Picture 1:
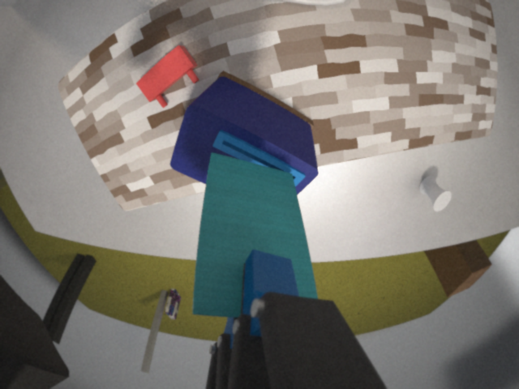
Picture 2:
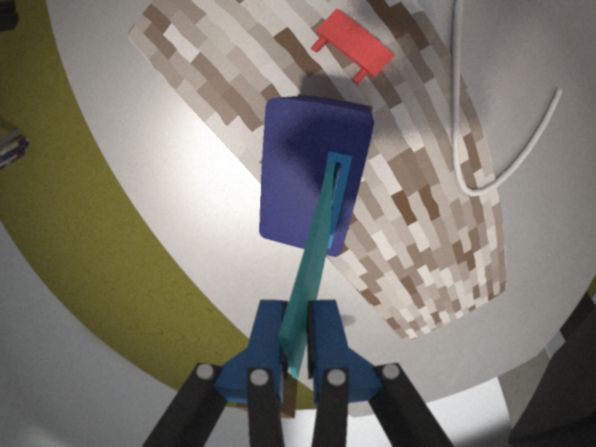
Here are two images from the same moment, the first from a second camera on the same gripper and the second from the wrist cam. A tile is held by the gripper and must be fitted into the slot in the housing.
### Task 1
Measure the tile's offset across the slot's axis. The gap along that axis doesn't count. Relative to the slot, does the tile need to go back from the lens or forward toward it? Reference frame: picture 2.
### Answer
Back from the lens, 4.0 mm.
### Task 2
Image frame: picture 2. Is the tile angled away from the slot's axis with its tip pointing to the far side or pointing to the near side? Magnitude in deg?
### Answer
10 deg to the near side
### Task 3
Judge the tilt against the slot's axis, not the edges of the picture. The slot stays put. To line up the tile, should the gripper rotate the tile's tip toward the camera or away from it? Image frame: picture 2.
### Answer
Rotate the tip 10° away from the camera.
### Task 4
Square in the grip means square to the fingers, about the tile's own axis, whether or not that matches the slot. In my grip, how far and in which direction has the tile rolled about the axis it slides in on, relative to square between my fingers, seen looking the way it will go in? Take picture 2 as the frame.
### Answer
2° counterclockwise
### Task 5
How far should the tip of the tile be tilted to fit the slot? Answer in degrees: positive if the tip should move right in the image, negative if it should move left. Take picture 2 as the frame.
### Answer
+4°
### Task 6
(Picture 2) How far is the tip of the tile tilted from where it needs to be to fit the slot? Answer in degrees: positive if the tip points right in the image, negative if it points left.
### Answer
-4°
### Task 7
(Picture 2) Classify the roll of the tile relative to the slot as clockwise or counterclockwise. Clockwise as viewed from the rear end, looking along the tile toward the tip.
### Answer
counterclockwise
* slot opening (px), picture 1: [260, 160]
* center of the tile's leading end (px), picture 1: [253, 164]
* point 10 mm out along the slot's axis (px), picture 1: [258, 171]
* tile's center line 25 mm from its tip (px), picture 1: [255, 195]
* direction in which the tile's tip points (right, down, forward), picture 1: [-0.06, -0.75, 0.65]
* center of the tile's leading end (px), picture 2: [329, 204]
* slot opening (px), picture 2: [329, 205]
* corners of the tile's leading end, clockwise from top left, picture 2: [329, 161], [334, 161], [329, 238], [325, 237]
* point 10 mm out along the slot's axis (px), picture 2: [327, 213]
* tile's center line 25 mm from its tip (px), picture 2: [322, 236]
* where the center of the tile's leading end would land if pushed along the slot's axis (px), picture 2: [331, 199]
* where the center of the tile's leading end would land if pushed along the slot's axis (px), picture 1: [254, 158]
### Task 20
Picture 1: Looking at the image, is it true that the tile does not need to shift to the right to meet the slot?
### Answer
No
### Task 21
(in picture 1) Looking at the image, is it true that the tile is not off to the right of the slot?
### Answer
Yes
